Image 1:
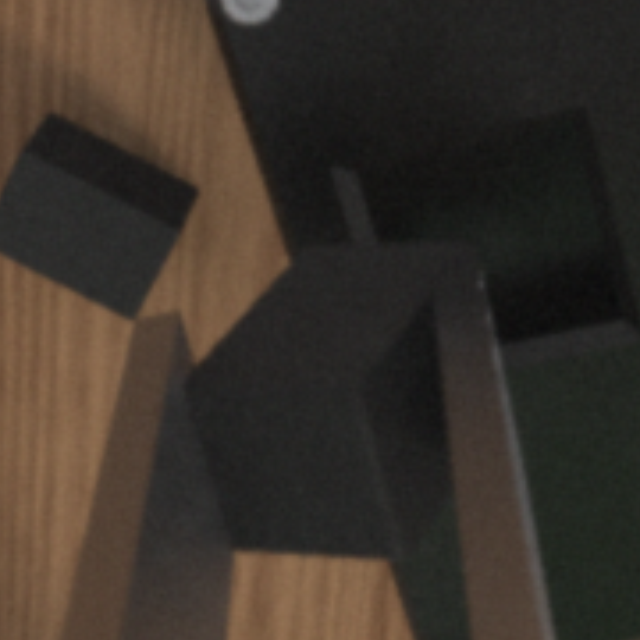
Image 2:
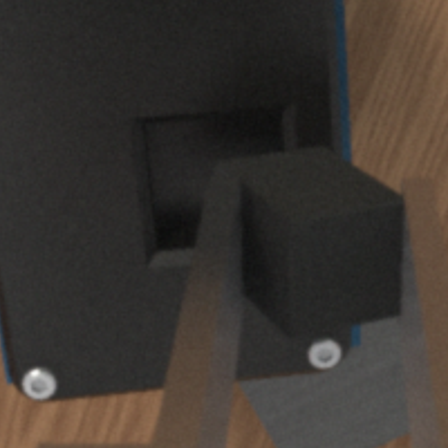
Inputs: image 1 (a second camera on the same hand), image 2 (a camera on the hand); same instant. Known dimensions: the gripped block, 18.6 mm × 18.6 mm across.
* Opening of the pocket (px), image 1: (489, 253)
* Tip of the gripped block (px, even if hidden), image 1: (410, 321)
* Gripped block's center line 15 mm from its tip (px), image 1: (350, 398)
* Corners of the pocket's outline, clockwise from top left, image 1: (353, 178), (571, 127), (623, 327), (413, 372)
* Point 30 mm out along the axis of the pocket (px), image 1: (474, 382)
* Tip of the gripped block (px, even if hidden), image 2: (270, 207)
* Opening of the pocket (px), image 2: (218, 187)
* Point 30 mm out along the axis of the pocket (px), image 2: (227, 261)
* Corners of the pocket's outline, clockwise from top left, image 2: (142, 128), (282, 116), (291, 243), (157, 256)
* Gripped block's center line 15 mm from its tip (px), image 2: (309, 238)
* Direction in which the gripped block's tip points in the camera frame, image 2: [-0.43, -0.31, 0.85]
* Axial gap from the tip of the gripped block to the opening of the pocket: 12.0 mm
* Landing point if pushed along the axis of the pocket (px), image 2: (264, 180)
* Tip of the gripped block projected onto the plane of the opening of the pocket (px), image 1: (419, 273)

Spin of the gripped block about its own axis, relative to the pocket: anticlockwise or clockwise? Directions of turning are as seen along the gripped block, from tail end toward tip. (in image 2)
Clockwise

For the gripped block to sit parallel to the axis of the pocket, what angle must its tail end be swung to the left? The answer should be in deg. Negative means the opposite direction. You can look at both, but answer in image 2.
19

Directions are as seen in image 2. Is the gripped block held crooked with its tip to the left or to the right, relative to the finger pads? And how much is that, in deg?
26° left
